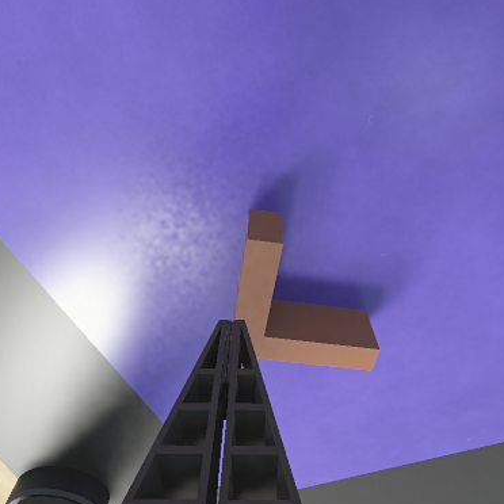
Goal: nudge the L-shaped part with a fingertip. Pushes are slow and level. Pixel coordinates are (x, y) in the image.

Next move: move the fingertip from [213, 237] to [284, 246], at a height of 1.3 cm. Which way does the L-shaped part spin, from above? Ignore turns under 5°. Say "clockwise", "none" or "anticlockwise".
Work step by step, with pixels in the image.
In the image, it goes mostly right.
The center of mass is at [283, 307].
The push's line passes above the center of mass.
Pushing right, above the center of mass, turns it clockwise.
Answer: clockwise
